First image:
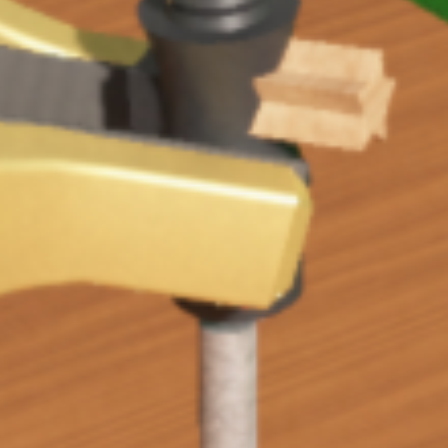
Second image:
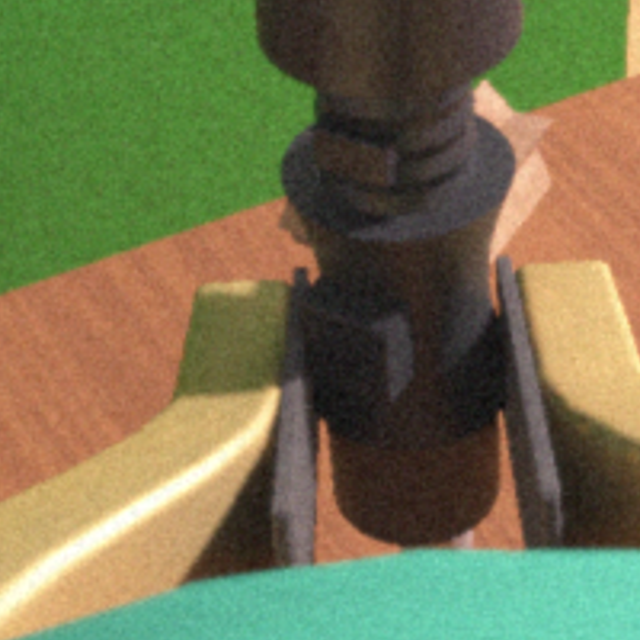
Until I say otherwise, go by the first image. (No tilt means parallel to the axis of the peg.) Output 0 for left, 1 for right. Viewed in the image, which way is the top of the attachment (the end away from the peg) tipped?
0
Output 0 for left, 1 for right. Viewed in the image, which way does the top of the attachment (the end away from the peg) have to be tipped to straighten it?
1
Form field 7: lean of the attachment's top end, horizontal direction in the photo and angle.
Left, 3°
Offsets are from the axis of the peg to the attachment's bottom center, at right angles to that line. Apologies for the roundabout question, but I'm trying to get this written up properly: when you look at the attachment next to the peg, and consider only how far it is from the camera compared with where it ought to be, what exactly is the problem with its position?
It's too far from the camera
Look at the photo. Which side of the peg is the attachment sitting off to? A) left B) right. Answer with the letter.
B
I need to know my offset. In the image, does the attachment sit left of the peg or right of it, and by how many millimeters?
Right of it, 1.0 mm
